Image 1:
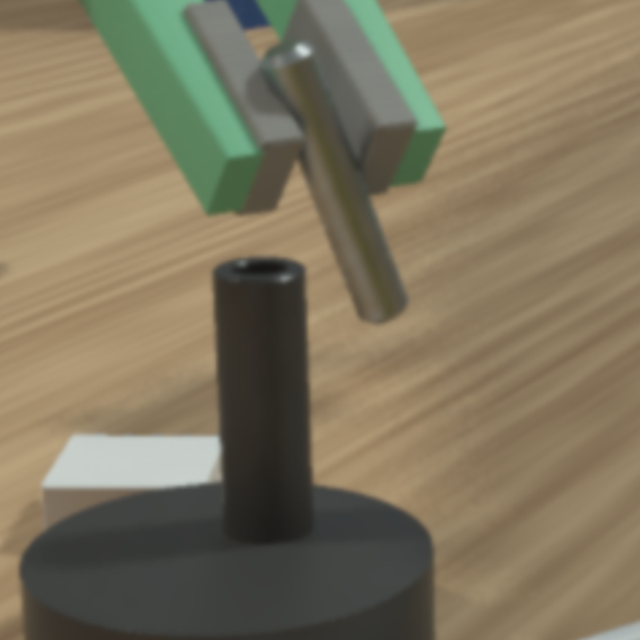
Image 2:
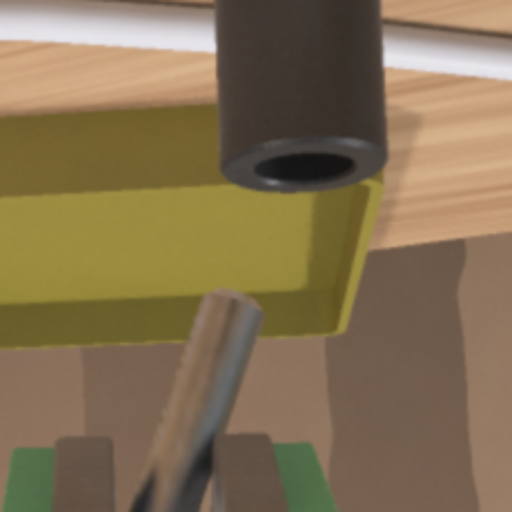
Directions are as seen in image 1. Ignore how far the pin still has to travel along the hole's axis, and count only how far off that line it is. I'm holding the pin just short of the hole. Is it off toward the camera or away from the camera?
It's off toward the camera.
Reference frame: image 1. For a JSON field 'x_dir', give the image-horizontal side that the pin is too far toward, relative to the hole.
right
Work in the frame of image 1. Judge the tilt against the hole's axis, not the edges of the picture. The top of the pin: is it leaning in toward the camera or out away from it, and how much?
In toward the camera, 9 degrees
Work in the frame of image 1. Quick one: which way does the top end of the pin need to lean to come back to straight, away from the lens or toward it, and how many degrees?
Away from the lens, 9°
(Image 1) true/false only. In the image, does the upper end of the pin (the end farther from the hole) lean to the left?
true
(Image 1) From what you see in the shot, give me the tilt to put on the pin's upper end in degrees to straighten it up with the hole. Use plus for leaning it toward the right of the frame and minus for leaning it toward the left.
18°
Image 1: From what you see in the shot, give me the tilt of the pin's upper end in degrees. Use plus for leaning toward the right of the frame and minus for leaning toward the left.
-18°
